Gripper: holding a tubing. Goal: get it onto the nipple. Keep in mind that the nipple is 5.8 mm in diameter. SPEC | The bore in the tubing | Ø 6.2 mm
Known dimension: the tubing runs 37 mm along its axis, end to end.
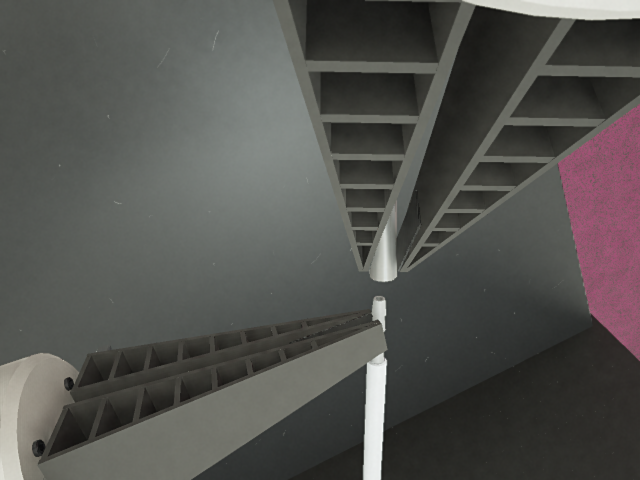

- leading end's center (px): (383, 276)
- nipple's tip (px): (379, 298)
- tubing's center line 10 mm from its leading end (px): (382, 252)
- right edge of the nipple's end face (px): (385, 299)
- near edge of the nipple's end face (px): (379, 301)
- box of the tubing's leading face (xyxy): [369, 271, 396, 281]
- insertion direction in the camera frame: [0.01, 0.93, 0.36]
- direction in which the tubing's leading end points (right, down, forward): [0.06, 0.94, 0.34]
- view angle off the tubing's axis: 66°
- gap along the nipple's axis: 0.9 cm
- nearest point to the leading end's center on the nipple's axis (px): (380, 277)
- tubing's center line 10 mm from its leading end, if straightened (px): (384, 252)
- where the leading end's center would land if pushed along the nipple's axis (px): (382, 297)
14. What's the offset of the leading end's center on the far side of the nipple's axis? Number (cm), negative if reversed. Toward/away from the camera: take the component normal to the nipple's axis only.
0.1
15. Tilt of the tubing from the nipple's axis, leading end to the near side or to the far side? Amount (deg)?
1° to the near side
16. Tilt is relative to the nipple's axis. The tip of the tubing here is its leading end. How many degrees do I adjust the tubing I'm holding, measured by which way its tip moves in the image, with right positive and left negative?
-3°
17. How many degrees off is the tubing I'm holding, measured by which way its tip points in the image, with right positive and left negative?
3°
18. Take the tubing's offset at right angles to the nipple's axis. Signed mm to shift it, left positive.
1 mm
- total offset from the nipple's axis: 0.1 cm
